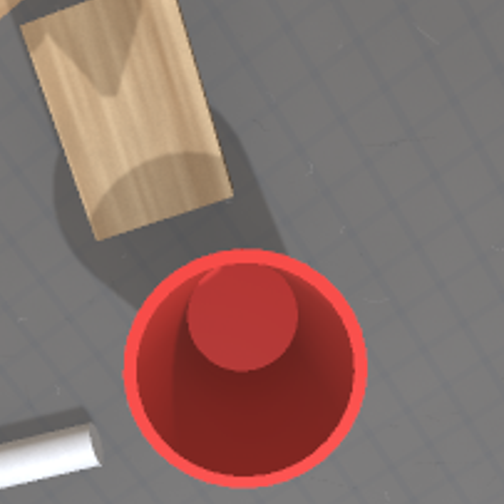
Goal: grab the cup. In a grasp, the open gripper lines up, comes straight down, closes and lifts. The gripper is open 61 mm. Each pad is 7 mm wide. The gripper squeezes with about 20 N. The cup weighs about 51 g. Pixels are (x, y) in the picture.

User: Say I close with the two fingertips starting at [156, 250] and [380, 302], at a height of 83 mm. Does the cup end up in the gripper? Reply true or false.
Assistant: false
